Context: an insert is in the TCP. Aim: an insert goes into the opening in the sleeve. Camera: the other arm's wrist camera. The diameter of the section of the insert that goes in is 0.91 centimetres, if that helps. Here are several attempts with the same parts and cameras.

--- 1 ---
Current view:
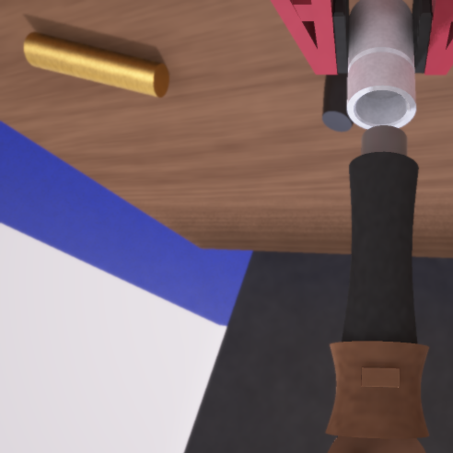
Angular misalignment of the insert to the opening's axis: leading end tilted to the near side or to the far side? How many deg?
5 deg to the near side
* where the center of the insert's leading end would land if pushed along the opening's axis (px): (384, 114)

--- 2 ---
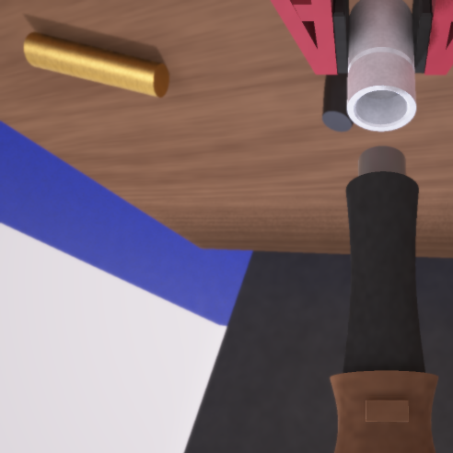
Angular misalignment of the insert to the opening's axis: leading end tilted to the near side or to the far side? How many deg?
0 deg
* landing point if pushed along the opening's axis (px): (381, 109)

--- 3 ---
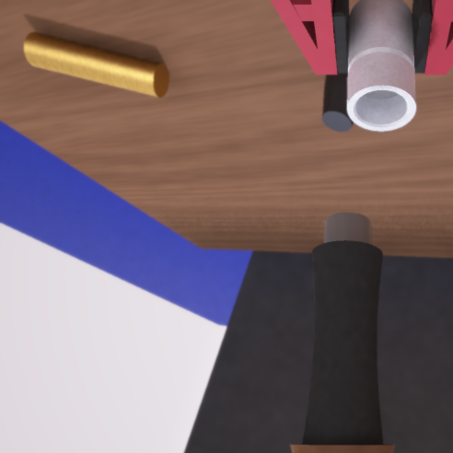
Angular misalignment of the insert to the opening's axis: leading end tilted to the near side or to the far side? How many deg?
0 deg
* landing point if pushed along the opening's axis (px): (349, 129)

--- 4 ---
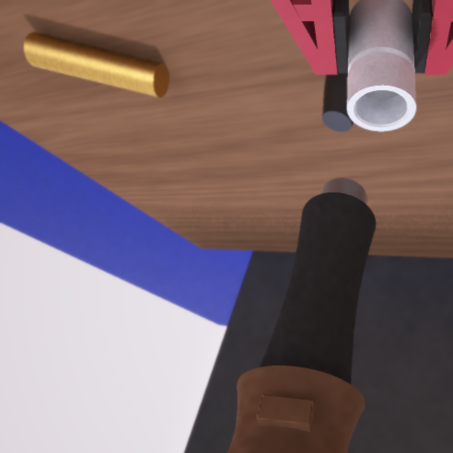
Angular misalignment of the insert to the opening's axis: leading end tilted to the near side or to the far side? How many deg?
19 deg to the far side
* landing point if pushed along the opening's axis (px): (346, 117)

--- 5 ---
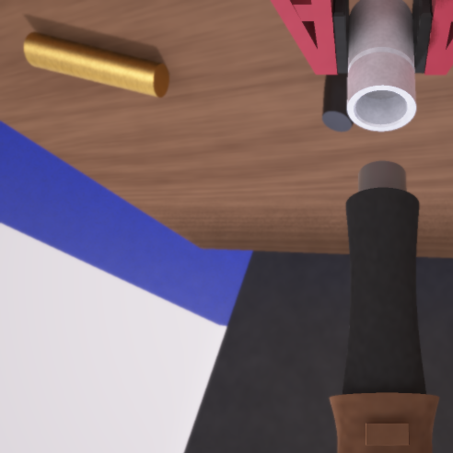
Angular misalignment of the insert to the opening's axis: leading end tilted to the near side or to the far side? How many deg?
0 deg
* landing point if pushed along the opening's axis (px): (381, 109)
